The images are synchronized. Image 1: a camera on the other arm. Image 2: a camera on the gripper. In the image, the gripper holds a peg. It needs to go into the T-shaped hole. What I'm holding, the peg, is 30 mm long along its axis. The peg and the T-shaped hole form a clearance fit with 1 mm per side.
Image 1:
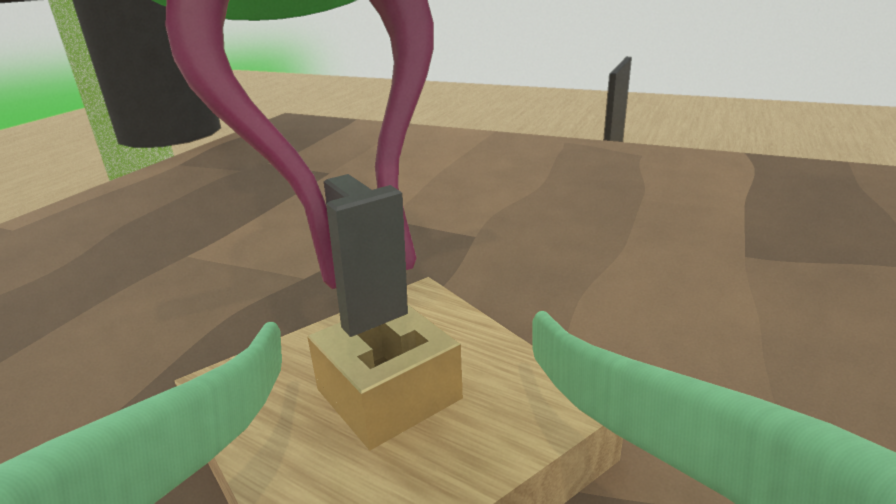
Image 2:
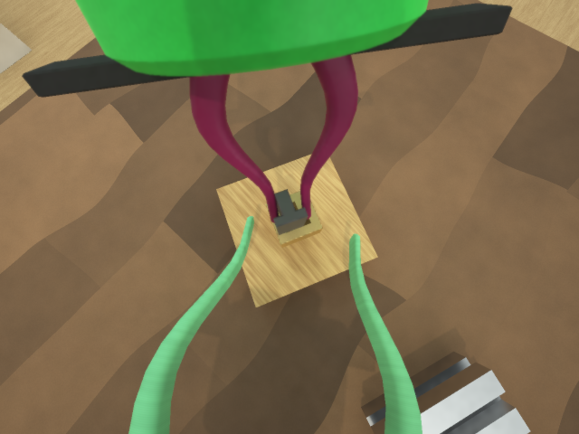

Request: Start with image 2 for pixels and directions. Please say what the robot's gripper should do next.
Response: Swing the peg's upper end 3° up in the image, pivoting on its tip. Shift the peg 3.7 mm right and 4.5 mm up in the image. Then slide it straight in.
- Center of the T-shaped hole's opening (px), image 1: [382, 338]
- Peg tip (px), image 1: [364, 311]
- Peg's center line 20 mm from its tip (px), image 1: [356, 232]
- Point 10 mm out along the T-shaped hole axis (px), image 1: [378, 303]
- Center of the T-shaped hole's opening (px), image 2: [293, 215]
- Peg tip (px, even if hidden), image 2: [286, 218]
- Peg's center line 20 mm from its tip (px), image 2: [286, 211]
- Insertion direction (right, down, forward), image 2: [0.02, 0.25, 0.97]
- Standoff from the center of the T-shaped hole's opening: 11.6 mm
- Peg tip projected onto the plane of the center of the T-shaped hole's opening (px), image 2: [287, 223]
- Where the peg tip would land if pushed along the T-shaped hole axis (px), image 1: [369, 353]
